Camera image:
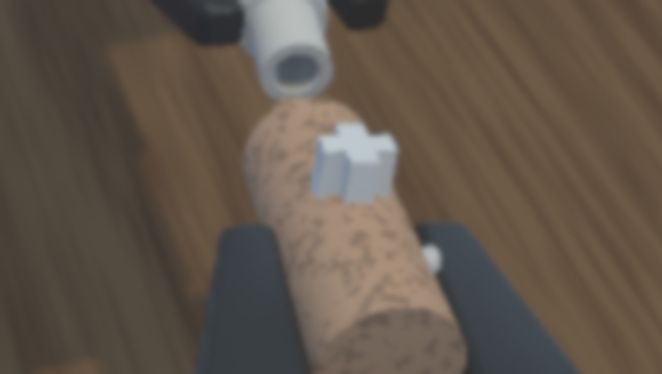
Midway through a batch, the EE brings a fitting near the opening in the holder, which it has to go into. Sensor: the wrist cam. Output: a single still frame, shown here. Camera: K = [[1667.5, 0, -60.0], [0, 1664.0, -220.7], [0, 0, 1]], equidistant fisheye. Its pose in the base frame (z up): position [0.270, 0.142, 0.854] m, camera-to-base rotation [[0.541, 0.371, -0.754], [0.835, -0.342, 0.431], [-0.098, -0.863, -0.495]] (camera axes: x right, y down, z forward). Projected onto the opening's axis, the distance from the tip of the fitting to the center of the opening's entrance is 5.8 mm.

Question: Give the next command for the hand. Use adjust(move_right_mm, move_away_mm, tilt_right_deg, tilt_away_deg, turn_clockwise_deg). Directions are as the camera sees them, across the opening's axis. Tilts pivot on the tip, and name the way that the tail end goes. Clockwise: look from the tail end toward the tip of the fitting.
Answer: adjust(1.9, -0.7, -3, 8, 0)

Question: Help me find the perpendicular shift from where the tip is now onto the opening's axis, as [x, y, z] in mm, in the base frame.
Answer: [0.9, 1.5, 1.1]

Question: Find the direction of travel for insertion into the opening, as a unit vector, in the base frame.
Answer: [-0.84, 0.54, -0.07]
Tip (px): (290, 115)
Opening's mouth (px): (296, 73)
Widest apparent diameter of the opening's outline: 45 px
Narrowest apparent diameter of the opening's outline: 35 px
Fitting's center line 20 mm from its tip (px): (329, 213)
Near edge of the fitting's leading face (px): (284, 97)
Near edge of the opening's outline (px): (291, 56)
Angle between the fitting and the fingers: 8°
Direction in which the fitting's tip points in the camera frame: [0.00, -0.30, 0.95]
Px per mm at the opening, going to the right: 9.2
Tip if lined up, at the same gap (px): (306, 105)
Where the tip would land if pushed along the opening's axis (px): (281, 83)
